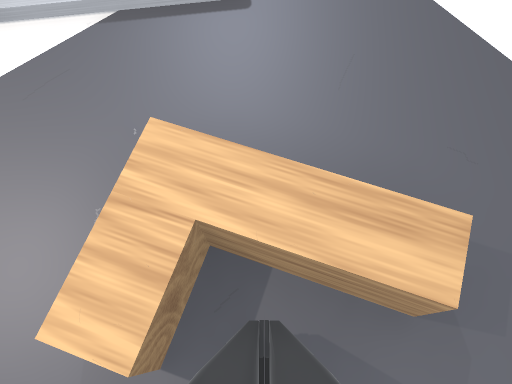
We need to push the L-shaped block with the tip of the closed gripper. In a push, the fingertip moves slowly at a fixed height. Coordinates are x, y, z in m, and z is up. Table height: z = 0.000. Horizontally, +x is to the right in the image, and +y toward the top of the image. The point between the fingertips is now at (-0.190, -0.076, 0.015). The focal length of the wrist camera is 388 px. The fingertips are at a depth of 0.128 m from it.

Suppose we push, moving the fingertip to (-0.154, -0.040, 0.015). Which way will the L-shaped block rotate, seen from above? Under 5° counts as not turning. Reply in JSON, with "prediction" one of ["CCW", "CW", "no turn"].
{"prediction": "CCW"}
